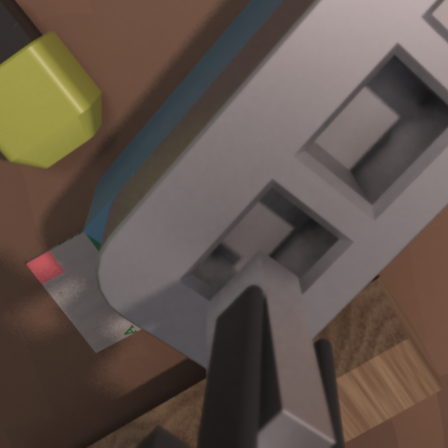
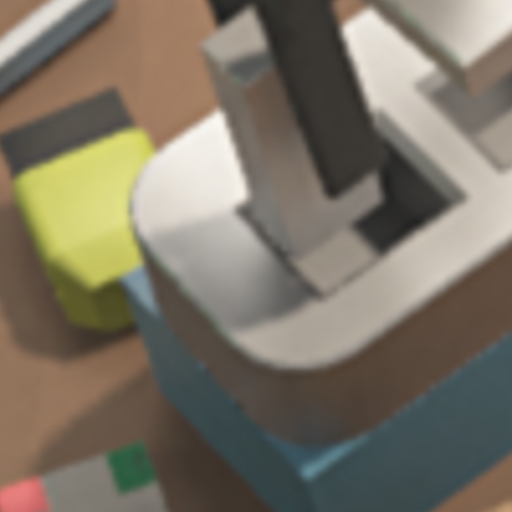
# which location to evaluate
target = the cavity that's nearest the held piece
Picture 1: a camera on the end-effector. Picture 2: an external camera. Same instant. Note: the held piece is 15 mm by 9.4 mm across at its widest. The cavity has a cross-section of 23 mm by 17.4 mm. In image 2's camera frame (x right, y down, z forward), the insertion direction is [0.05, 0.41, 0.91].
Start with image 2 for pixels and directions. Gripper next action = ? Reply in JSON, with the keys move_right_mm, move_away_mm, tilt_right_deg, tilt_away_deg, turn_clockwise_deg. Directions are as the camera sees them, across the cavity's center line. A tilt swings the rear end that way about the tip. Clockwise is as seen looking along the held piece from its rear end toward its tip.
{"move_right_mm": 4.4, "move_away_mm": 2.6, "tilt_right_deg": 2, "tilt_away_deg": 1, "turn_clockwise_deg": 0}
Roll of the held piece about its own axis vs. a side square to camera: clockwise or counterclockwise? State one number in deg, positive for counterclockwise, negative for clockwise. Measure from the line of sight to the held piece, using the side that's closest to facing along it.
24
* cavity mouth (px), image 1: x=266, y=261
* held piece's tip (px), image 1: x=252, y=290
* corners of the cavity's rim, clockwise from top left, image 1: x=273, y=191, x=341, y=243, x=261, y=325, x=191, y=278
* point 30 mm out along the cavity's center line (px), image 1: x=289, y=364
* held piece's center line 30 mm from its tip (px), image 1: x=265, y=408
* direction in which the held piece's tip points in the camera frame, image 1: [-0.10, -0.39, 0.91]
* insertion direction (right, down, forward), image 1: [-0.13, -0.37, 0.92]
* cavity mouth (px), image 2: x=350, y=203
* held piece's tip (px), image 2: x=319, y=211
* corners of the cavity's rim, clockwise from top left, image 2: x=248, y=210, x=377, y=120, x=452, y=196, x=322, y=288
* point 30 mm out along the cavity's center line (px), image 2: x=321, y=67
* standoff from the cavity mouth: 3 mm
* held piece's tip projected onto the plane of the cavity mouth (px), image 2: x=323, y=225
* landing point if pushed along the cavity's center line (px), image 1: x=250, y=280
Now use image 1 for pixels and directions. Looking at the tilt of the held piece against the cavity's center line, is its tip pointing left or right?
right
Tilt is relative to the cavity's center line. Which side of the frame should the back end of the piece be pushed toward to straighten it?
Right
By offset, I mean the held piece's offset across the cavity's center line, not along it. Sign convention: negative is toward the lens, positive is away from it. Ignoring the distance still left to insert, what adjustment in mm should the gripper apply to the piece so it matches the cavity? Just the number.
-4
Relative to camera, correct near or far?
Near
